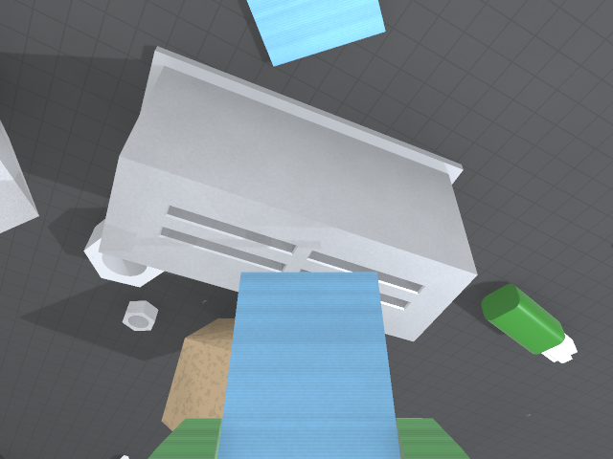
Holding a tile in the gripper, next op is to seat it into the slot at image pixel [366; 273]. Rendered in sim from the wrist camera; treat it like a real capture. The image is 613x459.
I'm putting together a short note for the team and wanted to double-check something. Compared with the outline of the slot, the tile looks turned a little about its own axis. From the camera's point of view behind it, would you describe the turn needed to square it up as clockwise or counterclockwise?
Clockwise
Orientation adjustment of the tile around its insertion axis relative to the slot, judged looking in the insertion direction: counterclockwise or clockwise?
clockwise
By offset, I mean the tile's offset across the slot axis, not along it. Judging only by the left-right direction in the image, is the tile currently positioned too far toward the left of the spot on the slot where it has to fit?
Yes
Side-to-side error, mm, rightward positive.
-15.1 mm
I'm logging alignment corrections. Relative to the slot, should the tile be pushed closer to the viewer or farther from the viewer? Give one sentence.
It should be pushed farther from the viewer.
